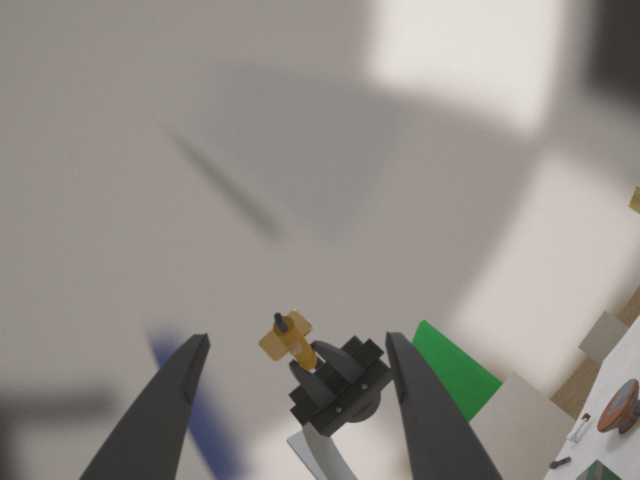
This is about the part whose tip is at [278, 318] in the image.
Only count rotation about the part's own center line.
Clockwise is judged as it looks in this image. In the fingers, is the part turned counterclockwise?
no
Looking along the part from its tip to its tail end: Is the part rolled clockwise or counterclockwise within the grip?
clockwise
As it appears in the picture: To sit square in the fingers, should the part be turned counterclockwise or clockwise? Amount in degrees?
counterclockwise, 20 degrees
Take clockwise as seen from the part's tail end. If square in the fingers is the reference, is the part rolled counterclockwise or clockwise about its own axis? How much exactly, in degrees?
counterclockwise, 20 degrees
